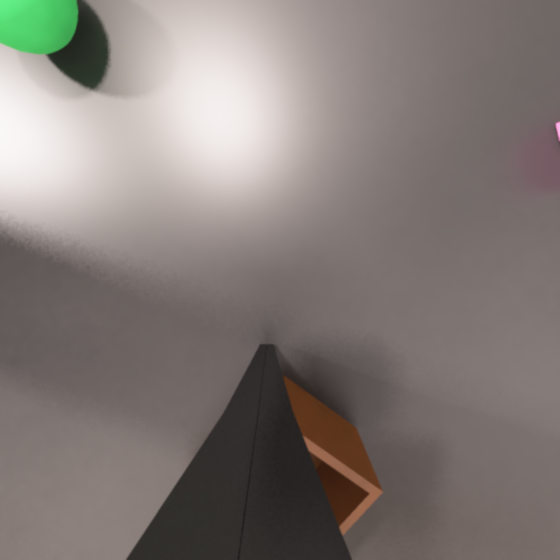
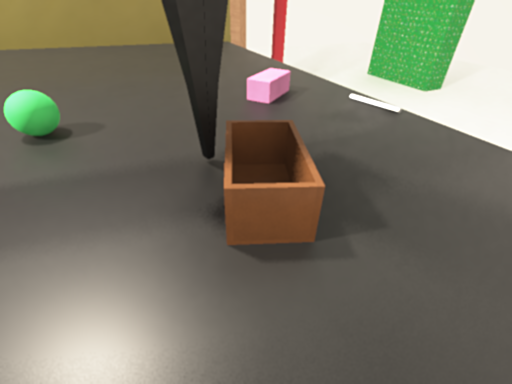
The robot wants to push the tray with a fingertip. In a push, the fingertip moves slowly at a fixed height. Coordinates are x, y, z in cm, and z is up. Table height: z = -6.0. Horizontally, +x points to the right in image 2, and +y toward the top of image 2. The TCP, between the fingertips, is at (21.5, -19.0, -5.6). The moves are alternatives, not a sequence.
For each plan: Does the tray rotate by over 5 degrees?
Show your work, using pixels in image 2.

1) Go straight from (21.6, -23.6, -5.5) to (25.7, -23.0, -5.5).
Center of mass: (264, 178)
Path: (200, 186) to (256, 182)
Looking along the push, its line passes 1.2 cm left of the center of mass.
Pushing on the left turns it clockwise.
Answer: Yes.

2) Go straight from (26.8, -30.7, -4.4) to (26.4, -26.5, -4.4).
Center of mass: (264, 178)
Path: (277, 247) to (268, 198)
The line of the push goes through the center of mass.
That leaves almost no lever to turn it.
Answer: No.

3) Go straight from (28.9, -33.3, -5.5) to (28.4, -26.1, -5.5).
Center of mass: (264, 178)
Path: (324, 304) to (295, 208)
Looking along the push, its line passes 2.0 cm right of the center of mass.
Pushing on the right turns it counterclockwise.
Answer: Yes.

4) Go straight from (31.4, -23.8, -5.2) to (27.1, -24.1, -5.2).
Center of mass: (264, 178)
Path: (334, 186) to (275, 187)
The line of the push goes through the center of mass.
That leaves almost no lever to turn it.
Answer: No.

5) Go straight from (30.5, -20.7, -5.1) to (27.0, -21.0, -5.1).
Center of mass: (264, 178)
Path: (314, 164) to (272, 164)
Looking along the push, its line passes 3.1 cm right of the center of mass.
Pushing on the right turns it counterclockwise.
Answer: Yes.
